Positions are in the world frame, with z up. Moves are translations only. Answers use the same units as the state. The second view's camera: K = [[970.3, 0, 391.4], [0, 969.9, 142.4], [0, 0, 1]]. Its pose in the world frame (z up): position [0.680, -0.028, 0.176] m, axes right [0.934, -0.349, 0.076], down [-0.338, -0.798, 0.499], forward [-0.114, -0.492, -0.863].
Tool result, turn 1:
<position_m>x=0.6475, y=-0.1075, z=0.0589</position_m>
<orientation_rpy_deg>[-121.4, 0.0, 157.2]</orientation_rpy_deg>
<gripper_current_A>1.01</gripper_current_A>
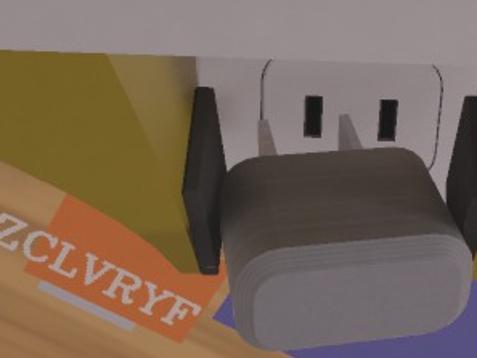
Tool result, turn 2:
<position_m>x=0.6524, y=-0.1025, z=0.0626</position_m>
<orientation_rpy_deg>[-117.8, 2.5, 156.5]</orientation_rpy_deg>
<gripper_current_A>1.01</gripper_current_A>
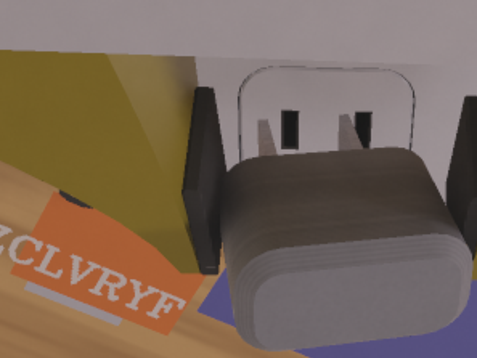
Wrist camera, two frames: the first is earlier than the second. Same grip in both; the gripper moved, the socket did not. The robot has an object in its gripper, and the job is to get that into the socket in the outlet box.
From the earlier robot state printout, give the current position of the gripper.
x=0.6524, y=-0.1025, z=0.0626
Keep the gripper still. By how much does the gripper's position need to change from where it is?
x=0.0000, y=0.0000, z=0.0000
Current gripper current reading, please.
1.01 A
